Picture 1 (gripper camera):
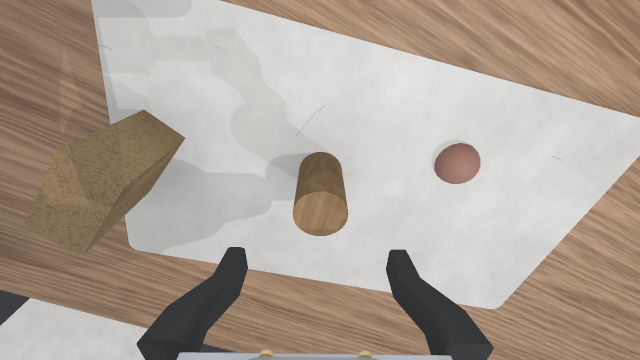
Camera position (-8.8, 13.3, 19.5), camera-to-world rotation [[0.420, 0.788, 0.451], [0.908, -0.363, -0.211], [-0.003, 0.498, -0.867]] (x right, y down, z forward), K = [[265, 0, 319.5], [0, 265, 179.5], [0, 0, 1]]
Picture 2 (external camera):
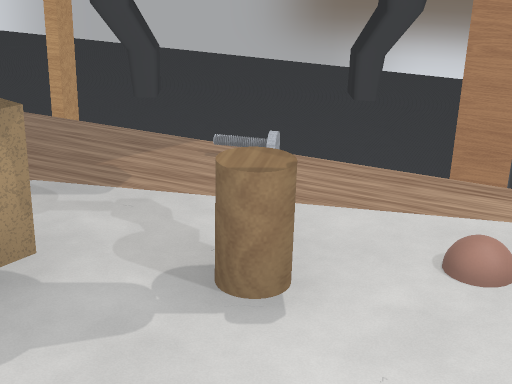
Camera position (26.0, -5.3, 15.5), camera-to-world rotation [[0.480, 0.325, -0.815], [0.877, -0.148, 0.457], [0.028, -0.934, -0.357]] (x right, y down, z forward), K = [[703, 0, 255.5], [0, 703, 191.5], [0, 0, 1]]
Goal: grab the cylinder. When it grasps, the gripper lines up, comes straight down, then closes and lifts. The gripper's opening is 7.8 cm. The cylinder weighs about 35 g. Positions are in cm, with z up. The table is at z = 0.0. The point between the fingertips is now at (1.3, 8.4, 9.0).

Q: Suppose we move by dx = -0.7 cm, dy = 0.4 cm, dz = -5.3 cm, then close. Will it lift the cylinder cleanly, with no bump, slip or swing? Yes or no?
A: Yes

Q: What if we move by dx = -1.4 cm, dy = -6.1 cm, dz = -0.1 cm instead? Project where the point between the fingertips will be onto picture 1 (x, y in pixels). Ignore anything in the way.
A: (211, 274)

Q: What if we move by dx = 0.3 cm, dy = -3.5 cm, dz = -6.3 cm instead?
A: (279, 215)
